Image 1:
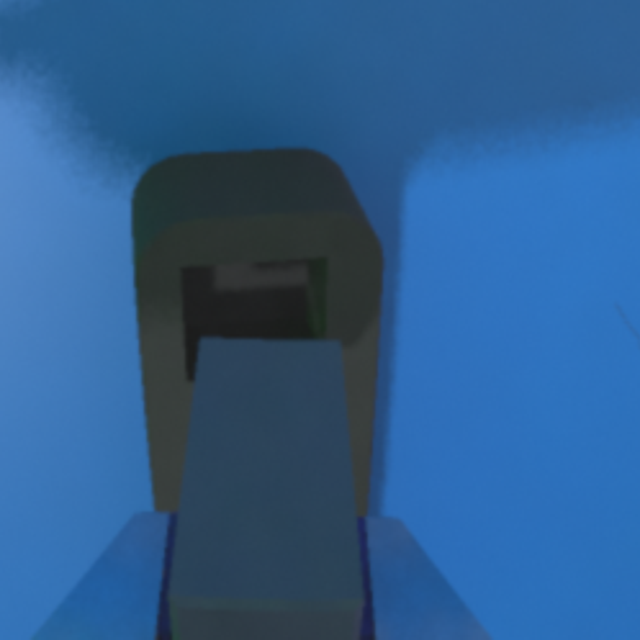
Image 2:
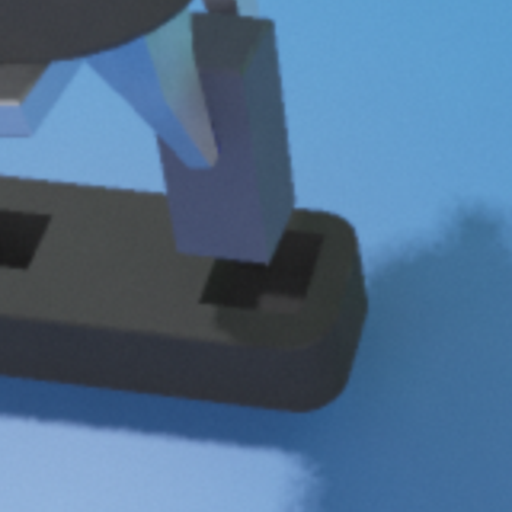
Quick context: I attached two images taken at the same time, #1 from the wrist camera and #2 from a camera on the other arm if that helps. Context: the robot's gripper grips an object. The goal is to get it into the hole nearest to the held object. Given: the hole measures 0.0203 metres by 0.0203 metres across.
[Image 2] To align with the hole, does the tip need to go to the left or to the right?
Right
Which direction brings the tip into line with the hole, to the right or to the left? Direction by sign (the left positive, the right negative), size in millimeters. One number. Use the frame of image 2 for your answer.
-3
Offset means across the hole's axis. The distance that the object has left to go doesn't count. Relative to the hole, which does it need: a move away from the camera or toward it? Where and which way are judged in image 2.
toward
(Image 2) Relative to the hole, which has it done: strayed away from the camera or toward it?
away
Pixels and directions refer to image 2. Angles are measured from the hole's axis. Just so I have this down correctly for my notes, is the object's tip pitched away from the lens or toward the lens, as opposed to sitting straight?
Toward
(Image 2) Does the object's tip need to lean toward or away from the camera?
It needs to lean away from the camera.
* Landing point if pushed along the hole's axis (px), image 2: (247, 267)
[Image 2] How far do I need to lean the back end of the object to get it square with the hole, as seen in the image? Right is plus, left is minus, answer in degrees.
-3.5°
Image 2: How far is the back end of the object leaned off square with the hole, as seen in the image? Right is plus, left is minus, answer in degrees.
3.5°
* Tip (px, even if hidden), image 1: (269, 388)
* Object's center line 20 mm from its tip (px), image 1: (267, 492)
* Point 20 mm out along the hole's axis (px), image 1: (278, 409)
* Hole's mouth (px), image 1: (255, 322)
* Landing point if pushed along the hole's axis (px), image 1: (257, 339)
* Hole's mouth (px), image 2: (263, 268)
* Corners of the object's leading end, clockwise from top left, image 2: (211, 198), (291, 207), (266, 263), (183, 253)
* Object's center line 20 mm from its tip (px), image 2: (226, 148)
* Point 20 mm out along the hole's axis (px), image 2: (248, 202)
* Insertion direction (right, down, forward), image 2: [0.01, 0.68, 0.73]
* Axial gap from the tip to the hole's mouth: 12 mm
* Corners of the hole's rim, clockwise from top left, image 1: (180, 266), (327, 256), (324, 370), (186, 382)
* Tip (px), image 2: (238, 230)
